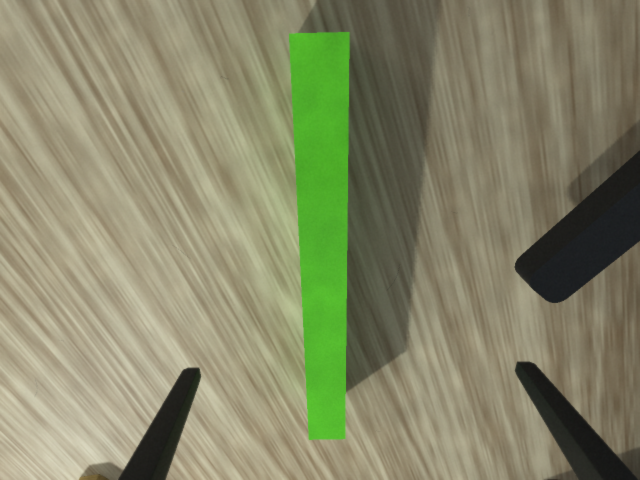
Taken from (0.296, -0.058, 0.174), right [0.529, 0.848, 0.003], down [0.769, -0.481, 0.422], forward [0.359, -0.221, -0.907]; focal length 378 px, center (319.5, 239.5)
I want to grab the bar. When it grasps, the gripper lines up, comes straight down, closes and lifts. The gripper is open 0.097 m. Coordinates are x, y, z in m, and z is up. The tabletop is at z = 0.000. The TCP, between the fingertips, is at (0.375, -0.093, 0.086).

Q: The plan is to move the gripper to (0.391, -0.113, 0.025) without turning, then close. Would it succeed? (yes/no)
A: yes

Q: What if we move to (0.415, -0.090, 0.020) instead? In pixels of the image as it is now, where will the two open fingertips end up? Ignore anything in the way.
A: (295, 323) and (488, 320)

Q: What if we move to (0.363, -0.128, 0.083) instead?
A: (96, 383) and (395, 378)

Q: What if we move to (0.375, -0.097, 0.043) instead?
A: (222, 299) and (458, 294)

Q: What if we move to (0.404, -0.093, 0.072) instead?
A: (260, 393) and (524, 389)

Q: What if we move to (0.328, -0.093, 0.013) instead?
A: (178, 180) and (400, 176)

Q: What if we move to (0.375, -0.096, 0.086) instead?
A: (194, 375) and (508, 369)

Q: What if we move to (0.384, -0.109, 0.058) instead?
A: (204, 350) and (452, 346)
